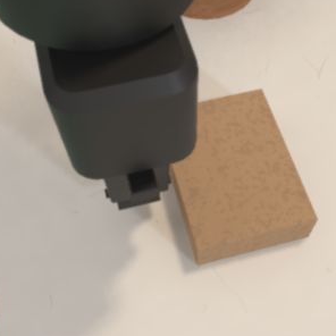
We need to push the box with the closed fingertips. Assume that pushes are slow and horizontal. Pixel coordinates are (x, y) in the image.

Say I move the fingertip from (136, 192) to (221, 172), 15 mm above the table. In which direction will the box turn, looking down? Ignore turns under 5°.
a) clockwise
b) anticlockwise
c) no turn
c

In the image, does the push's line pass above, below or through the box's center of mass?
Through it

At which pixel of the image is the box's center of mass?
(230, 173)

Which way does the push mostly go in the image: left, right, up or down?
right
